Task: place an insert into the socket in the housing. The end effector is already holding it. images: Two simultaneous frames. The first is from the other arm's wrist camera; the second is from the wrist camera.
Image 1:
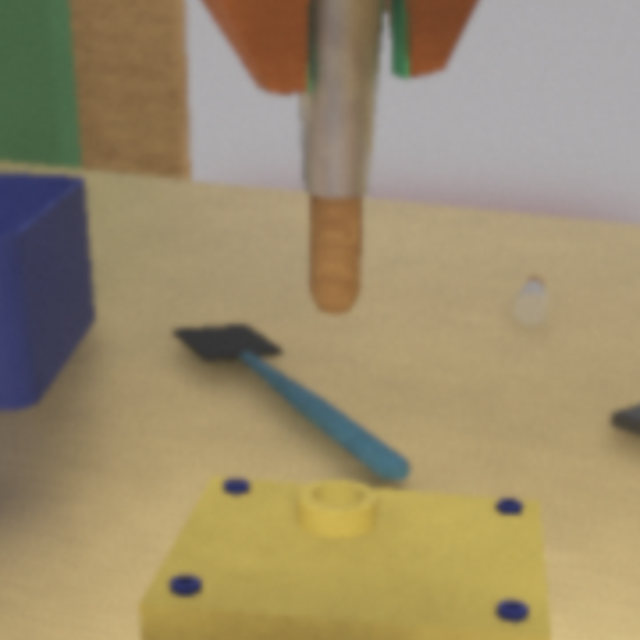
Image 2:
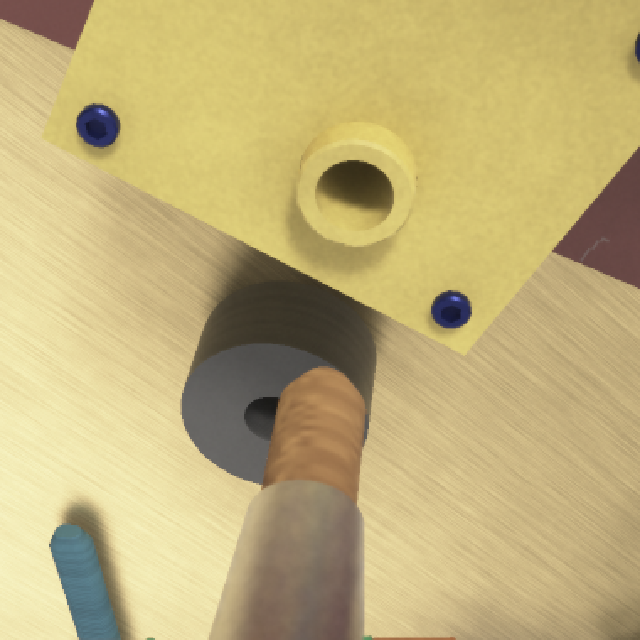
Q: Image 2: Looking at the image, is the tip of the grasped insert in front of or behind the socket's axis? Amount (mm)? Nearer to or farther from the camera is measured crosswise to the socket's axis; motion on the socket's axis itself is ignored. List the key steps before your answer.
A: Image 2: tip at [325, 388], socket at [354, 196]
Image 1: tip at [334, 309], socket at [337, 494]
Let g be the gap along the axis, d the offset away from image 2's camera, and s the offset to the right in image 2
s ≈ 0.4 mm
In image 2 it looks 17.8 mm out along the axis: 0.5 g + 0.87 d = 17.8
In image 1 it looks 28.5 mm out along the axis: 0.92 g + 0.37 d - 0.1 s = 28.5
Solving: g = 29.6 mm, d = 3.4 mm
Answer: 3.4 mm behind
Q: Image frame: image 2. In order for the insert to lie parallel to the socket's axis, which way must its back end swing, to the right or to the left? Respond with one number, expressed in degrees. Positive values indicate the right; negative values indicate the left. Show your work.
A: Tip at [325, 388]
20 mm back along its center line: [301, 546]
If it were straight, that would be at [297, 549]
The difference has a component of 3.7 px to the right
At about 12.64 px/mm, that's 3.7 / 12.64 = 0.3 mm
Its back end leans asin(0.3 / 20) = 1° that way, so its tip points to the left
Answer: -1
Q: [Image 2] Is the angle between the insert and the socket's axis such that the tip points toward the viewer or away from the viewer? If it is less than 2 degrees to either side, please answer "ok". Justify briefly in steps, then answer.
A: Tip at [325, 388]
20 mm back along its center line: [301, 546]
If it were straight, that would be at [297, 549]
The difference has a component of 3.7 px toward the viewer
At about 8.41 px/mm, that's 3.7 / 8.41 = 0.4 mm
Its back end leans asin(0.4 / 20) = 1° that way, so its tip points away from the viewer
Answer: ok
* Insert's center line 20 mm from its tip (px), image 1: [336, 173]
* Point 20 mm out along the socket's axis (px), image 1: [341, 376]
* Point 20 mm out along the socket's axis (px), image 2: [336, 299]
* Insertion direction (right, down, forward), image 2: [0.13, -0.64, 0.76]
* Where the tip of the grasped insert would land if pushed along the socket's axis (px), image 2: [353, 224]
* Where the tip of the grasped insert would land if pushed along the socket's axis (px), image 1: [330, 486]
